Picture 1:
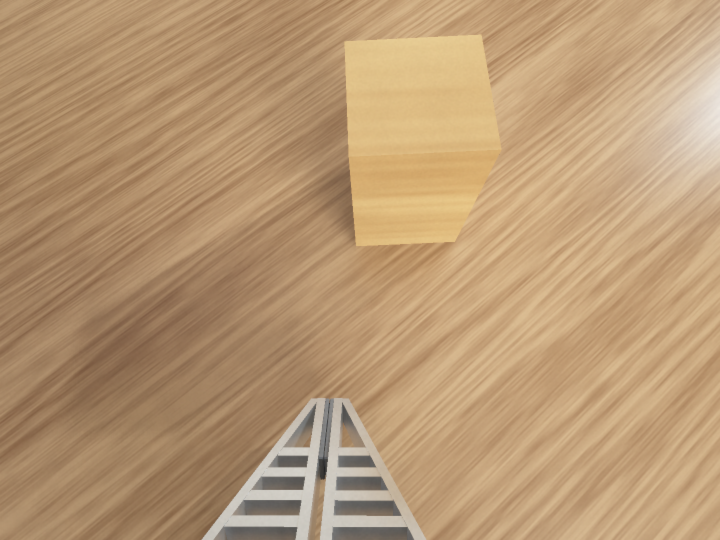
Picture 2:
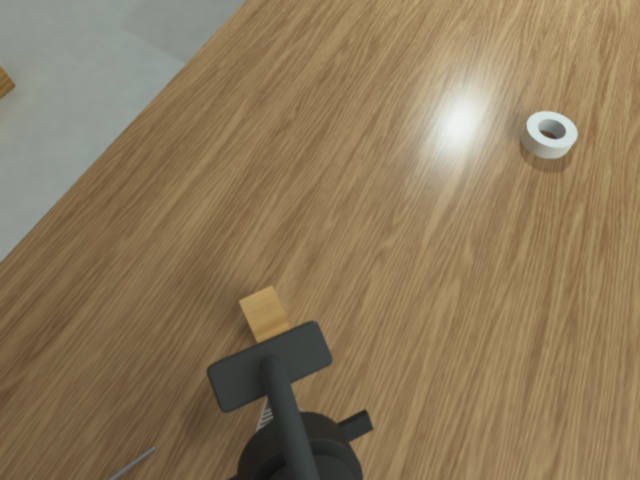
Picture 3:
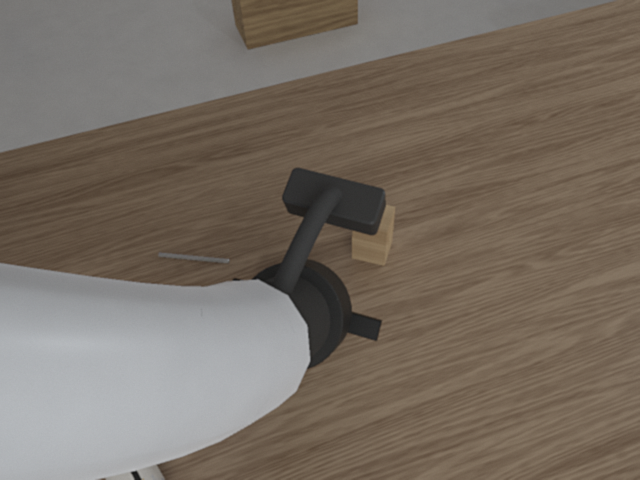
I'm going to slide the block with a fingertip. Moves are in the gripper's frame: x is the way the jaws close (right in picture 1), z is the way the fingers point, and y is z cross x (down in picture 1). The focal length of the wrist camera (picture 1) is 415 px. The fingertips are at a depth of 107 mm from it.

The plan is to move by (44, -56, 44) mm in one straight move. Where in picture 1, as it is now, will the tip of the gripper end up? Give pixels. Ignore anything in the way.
(485, 148)

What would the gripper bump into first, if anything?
The block
